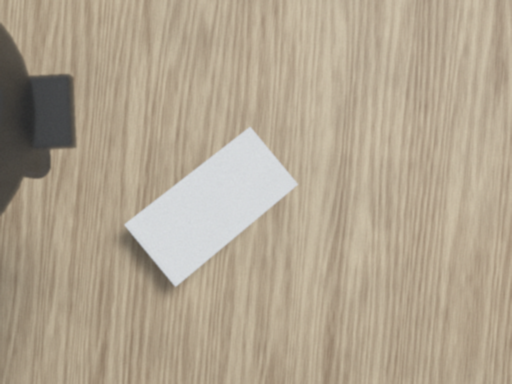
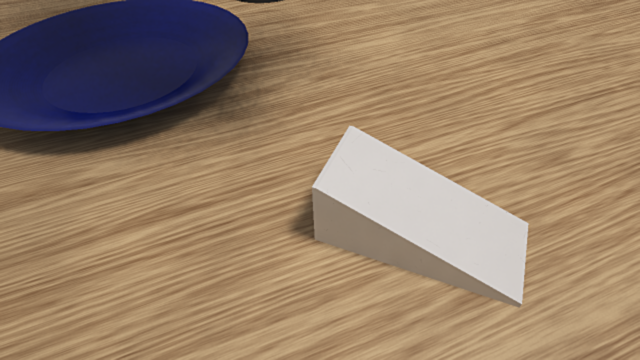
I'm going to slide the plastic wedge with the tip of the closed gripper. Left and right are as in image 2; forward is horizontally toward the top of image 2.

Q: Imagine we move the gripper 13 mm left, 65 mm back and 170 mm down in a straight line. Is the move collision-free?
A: No
